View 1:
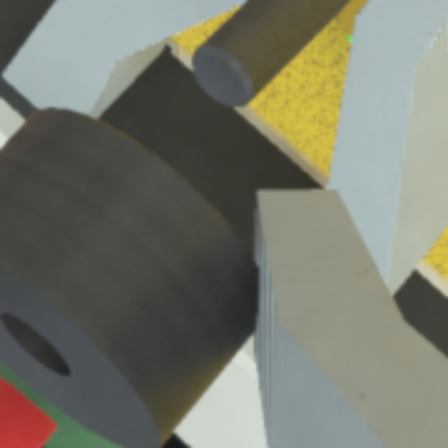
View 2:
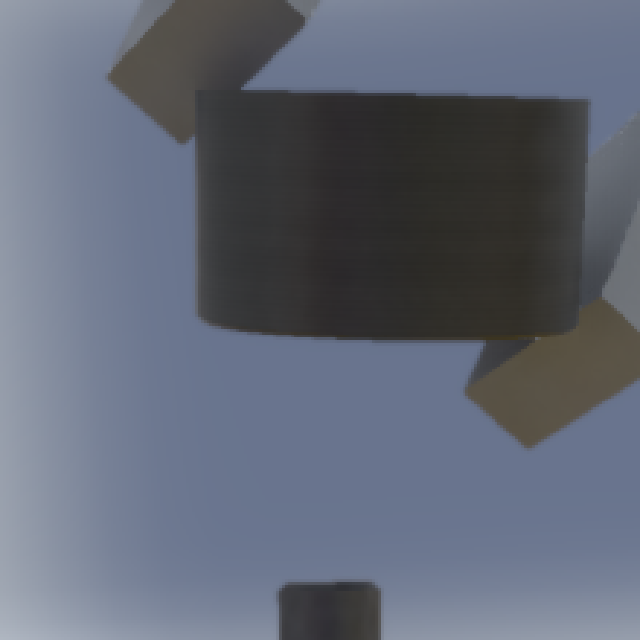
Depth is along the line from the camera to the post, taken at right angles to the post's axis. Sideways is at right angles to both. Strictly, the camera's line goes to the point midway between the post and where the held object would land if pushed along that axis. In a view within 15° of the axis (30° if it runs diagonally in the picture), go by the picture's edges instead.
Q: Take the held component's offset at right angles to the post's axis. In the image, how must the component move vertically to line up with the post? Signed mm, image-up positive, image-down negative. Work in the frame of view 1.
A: +3.7 mm
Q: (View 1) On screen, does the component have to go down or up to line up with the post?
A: Up
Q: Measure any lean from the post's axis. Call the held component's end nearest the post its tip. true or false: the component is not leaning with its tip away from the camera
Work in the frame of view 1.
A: true
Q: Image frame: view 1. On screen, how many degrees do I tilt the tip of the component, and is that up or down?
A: 3.4°, down
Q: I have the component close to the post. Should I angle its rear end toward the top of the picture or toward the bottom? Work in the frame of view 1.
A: Top
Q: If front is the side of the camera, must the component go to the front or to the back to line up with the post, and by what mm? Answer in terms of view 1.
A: To the back, 3.3 mm.
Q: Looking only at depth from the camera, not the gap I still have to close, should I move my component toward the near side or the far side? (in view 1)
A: Toward the far side.
